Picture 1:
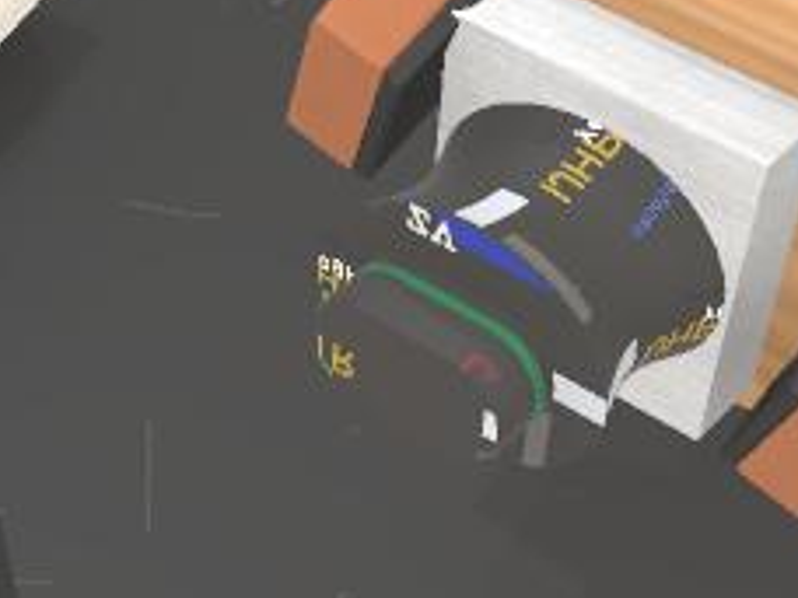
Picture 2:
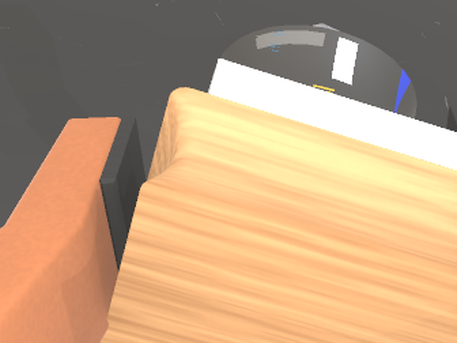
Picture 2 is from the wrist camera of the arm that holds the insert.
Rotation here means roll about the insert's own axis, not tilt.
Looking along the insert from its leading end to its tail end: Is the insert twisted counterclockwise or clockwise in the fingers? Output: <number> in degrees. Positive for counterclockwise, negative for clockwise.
19.5
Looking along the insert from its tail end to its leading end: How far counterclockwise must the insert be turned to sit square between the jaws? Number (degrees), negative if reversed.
19.5
